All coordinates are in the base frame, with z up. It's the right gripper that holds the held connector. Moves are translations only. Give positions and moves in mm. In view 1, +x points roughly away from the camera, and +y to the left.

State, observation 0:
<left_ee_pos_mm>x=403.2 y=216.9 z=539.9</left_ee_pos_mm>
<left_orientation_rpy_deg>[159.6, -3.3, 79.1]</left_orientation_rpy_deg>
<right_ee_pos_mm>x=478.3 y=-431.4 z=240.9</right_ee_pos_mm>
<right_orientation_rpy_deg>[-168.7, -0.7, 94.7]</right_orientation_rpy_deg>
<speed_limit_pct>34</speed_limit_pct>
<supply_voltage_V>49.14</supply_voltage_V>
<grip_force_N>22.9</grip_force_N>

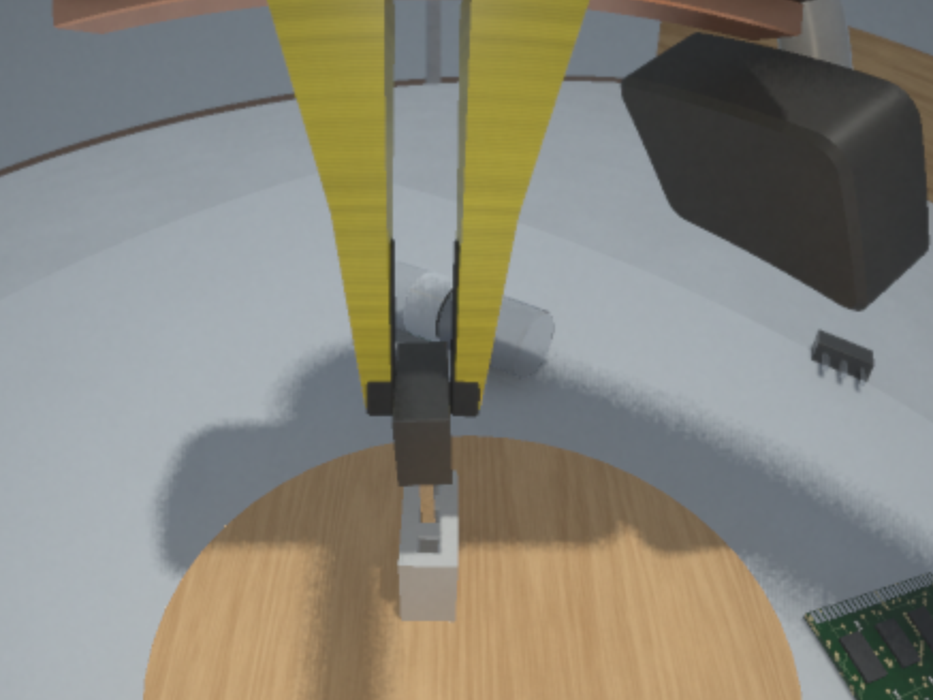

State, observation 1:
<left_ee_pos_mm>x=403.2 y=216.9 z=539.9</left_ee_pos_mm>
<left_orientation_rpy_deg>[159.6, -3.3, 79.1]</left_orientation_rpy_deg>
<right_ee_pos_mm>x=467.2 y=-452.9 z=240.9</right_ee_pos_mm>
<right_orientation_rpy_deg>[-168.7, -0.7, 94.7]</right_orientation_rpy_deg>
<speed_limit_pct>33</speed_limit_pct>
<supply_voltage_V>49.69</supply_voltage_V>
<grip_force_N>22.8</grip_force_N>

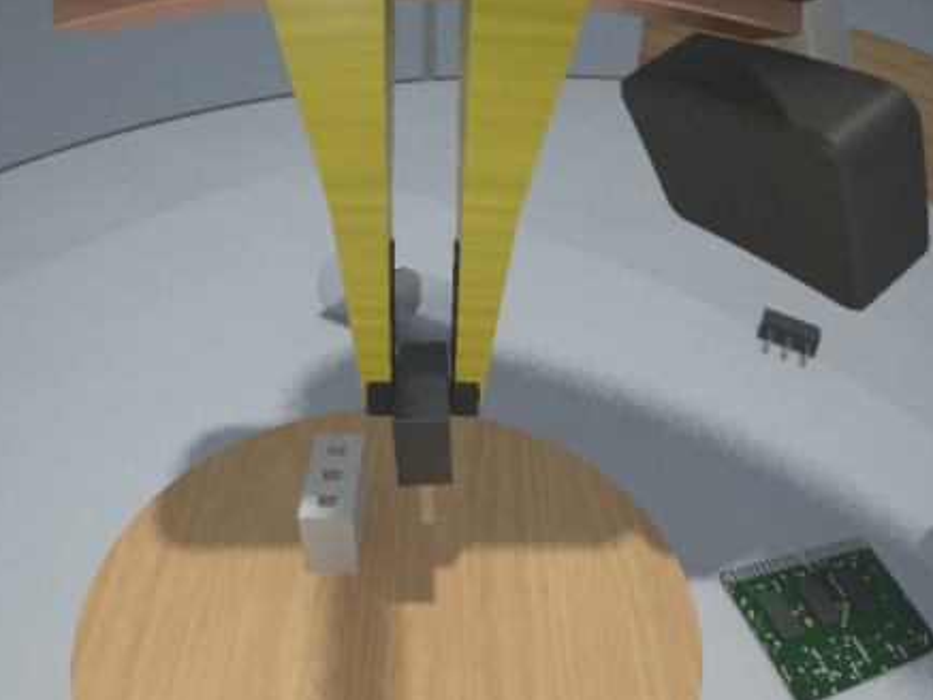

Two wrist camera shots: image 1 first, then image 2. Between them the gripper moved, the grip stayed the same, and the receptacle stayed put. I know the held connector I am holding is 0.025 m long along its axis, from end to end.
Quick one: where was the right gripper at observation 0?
x=478.3 y=-431.4 z=240.9
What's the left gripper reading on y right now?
216.9 mm
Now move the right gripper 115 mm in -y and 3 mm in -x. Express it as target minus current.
x=-3.0 y=-115.0 z=0.0
